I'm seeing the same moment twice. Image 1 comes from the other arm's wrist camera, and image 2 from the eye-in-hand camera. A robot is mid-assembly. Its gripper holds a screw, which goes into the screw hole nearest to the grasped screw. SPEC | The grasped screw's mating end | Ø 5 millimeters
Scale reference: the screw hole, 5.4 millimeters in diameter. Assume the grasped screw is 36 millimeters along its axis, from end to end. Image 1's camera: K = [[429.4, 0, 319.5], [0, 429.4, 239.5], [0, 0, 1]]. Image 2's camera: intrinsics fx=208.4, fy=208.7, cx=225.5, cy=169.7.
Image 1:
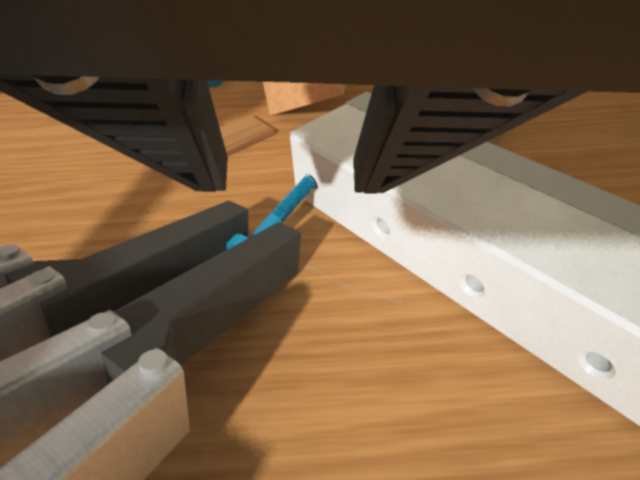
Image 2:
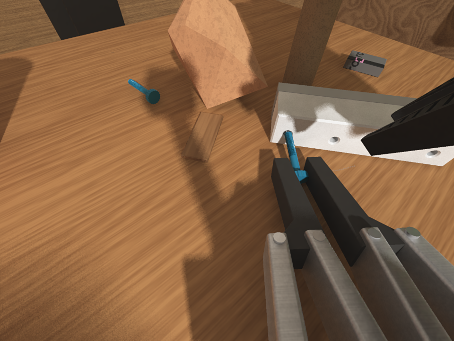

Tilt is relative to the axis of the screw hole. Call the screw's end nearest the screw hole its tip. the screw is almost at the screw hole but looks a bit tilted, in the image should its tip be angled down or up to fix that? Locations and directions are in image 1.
its tip should be angled down.

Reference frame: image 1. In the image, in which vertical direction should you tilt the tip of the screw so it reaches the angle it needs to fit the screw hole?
Down

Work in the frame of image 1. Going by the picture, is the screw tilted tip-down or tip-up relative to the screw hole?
tip-up

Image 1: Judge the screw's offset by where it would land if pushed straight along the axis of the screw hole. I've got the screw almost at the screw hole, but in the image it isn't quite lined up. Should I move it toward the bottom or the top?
bottom

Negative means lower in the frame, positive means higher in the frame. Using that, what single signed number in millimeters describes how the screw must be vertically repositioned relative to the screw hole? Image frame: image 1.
-0.9 mm

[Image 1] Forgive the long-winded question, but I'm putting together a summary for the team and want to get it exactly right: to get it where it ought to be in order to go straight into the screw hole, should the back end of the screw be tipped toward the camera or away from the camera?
Away

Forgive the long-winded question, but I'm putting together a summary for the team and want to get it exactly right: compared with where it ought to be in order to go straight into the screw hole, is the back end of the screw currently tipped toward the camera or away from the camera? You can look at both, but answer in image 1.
Toward
